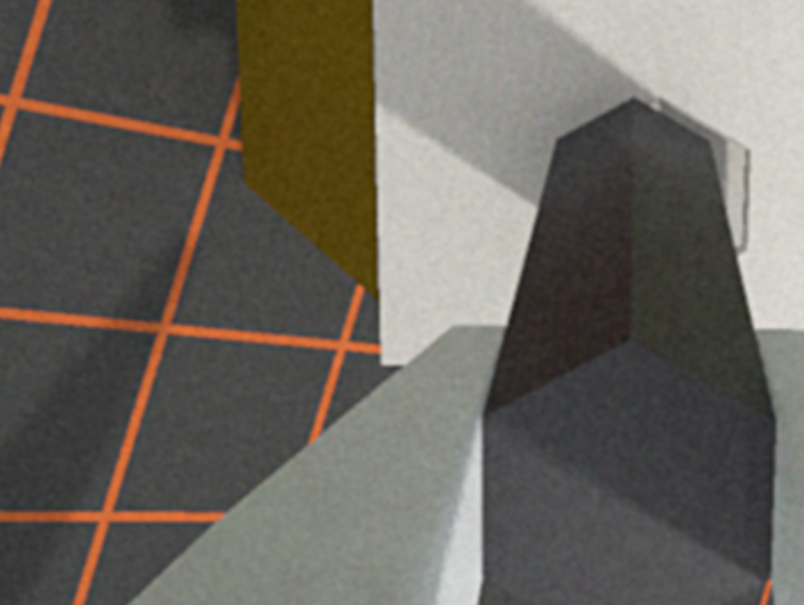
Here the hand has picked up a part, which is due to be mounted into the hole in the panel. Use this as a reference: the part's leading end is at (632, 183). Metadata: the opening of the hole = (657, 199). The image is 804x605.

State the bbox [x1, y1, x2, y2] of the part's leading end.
[555, 101, 710, 262]
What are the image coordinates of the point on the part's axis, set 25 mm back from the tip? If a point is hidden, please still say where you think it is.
(631, 234)
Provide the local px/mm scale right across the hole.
6.2
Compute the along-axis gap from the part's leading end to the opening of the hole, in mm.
2.4
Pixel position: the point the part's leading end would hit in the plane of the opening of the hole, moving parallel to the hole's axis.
(632, 178)
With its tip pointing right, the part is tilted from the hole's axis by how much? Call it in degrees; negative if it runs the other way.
2
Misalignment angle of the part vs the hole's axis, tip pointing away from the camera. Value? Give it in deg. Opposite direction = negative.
1
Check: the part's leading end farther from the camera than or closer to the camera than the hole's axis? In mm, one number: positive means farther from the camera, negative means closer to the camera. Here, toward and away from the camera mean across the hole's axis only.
-4.1
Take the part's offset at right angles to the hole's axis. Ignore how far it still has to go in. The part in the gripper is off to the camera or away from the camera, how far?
To the camera, 4.1 mm.
